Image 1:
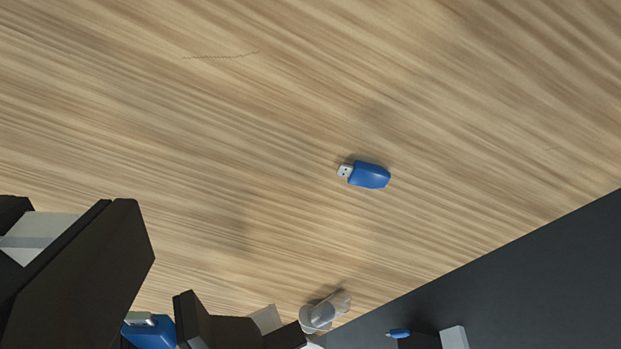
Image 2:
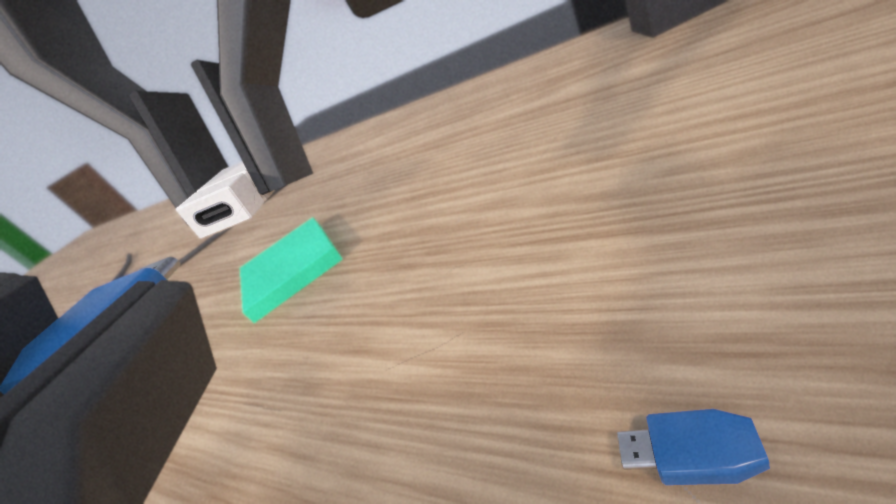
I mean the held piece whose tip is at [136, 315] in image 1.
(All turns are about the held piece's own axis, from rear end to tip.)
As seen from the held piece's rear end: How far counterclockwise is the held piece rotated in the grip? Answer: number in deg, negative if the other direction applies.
25

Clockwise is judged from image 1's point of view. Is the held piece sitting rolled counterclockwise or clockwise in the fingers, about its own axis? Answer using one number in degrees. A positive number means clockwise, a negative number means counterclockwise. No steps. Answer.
25

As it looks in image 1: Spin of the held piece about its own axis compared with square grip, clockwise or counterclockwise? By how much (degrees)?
25 degrees clockwise
